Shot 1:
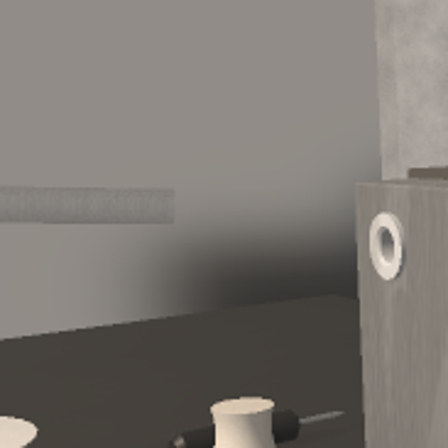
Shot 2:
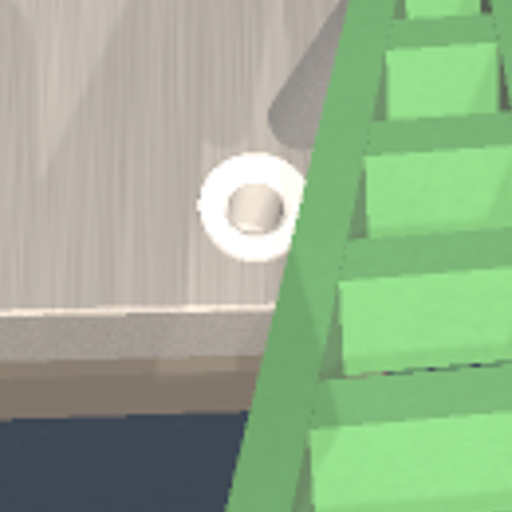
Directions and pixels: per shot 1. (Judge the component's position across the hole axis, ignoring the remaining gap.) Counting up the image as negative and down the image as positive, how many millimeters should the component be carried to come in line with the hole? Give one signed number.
+14 mm
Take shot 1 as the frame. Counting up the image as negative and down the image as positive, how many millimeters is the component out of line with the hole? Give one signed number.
-14 mm
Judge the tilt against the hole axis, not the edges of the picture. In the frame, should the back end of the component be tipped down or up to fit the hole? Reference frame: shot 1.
down
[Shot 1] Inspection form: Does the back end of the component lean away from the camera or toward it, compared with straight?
The back end leans 9° away from the camera.
